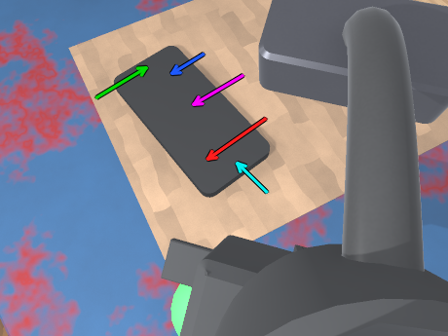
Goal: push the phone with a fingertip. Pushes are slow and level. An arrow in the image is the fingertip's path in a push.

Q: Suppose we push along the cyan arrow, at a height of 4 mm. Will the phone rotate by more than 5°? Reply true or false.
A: false
